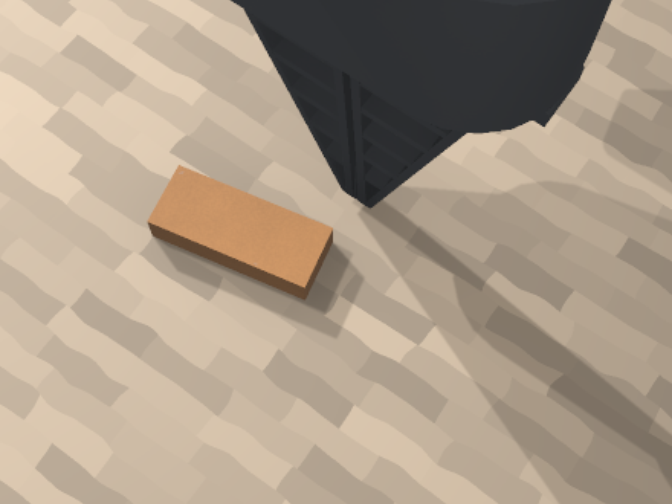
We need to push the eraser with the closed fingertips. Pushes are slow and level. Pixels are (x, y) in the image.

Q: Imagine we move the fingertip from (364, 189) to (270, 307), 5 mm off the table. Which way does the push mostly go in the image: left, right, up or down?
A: down

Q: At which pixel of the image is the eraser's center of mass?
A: (241, 232)

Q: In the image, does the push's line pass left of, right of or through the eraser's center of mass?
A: Right of it

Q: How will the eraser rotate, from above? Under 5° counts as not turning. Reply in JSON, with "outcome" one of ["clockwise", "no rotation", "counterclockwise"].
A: {"outcome": "clockwise"}
